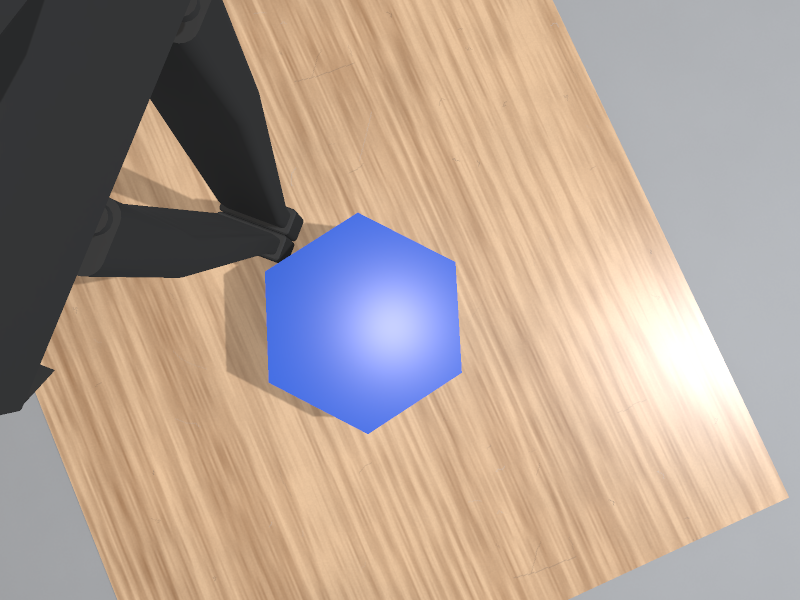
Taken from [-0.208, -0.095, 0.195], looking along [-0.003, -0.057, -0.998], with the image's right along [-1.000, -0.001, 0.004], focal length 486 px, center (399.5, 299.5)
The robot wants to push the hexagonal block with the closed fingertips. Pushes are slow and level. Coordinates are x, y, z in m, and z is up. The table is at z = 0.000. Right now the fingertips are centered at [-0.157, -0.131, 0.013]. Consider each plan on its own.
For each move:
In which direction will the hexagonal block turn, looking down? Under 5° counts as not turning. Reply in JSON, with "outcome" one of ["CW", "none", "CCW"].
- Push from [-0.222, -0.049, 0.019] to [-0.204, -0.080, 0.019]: {"outcome": "none"}
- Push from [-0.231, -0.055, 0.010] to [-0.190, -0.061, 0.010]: {"outcome": "CW"}
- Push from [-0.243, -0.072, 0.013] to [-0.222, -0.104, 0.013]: {"outcome": "CCW"}
